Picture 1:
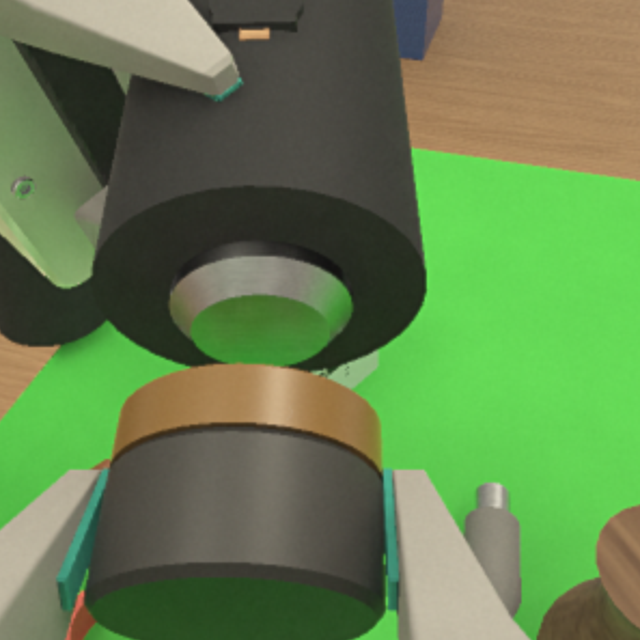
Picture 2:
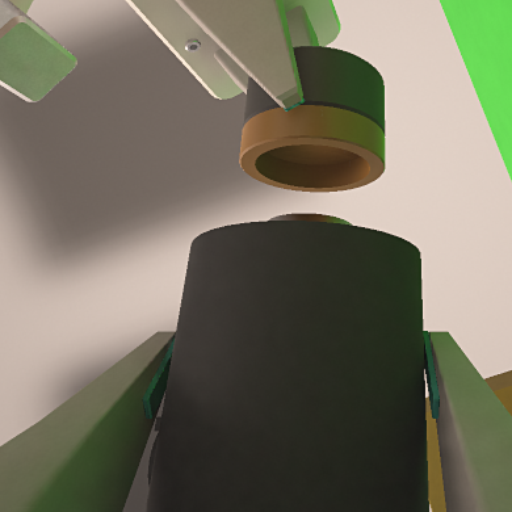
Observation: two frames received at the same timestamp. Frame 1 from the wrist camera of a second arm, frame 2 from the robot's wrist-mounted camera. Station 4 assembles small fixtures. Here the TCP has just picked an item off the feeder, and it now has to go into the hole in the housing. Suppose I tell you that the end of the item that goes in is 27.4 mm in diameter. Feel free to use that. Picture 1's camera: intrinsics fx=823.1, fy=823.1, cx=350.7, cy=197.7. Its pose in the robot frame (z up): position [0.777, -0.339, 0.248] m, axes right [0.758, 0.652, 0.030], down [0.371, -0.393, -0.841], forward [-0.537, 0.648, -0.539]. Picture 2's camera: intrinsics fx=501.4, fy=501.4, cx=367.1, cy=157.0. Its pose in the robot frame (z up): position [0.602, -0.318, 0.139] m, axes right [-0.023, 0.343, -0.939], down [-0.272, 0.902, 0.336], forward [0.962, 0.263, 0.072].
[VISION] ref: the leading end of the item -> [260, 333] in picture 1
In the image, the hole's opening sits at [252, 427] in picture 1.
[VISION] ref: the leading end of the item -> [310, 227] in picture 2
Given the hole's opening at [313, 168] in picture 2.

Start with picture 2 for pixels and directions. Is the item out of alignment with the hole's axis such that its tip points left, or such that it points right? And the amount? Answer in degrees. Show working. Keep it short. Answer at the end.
Tip at [310, 227]
50 mm back along its center line: [293, 484]
If it were straight, that would be at [297, 482]
The difference has a component of 4.4 px left
At about 5.33 px/mm, that's 4.4 / 5.33 = 0.8 mm
Its tail end leans asin(0.8 / 50) = 1° that way, so its tip points right
So: Right, 1°
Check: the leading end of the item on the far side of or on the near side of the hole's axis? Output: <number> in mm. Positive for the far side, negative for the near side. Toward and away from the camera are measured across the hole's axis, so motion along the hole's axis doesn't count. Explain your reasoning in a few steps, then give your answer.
Picture 2: tip at [310, 227], hole at [313, 168]
Picture 1: tip at [260, 333], hole at [252, 427]
Let g be the gap along the axis, d the offset away from picture 2's camera, and s the offset to the right in picture 2
s ≈ 0.0 mm
In picture 2 it looks 13.7 mm out along the axis: 0.93 g + 0.37 d = 13.7
In picture 1 it looks 0.1 mm across the axis (right is positive): 0.91 d + 0.41 s = 0.1
Solving: g = 14.7 mm, d = 0.1 mm
So: +0.1
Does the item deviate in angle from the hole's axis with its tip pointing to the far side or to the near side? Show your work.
If it were straight, the item would be seen about 75° from end-on
It's seen about 72° from end-on
Its tail end leans 75 - 72 = 3° to the near side, so its tip points to the far side
So: Far side
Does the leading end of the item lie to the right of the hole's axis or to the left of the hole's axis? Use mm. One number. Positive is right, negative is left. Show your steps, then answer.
Tip at [310, 227], hole at [313, 168]
Gap along the axis ≈ 14.7 mm
Pushed straight in, it lands at [313, 168]
Its miss has a component of 0.1 px right
Scale that way ≈ 4.15 px/mm
Offset = 0.1 / 4.15 = 0.0 mm
So: 0.0
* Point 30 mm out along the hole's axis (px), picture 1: [267, 250]
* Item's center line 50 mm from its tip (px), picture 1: [268, 102]
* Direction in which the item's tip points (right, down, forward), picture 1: [0.04, 0.76, -0.65]
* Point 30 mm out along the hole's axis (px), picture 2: [306, 295]
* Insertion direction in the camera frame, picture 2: [0.00, -0.92, 0.40]
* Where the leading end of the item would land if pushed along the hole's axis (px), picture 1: [253, 427]
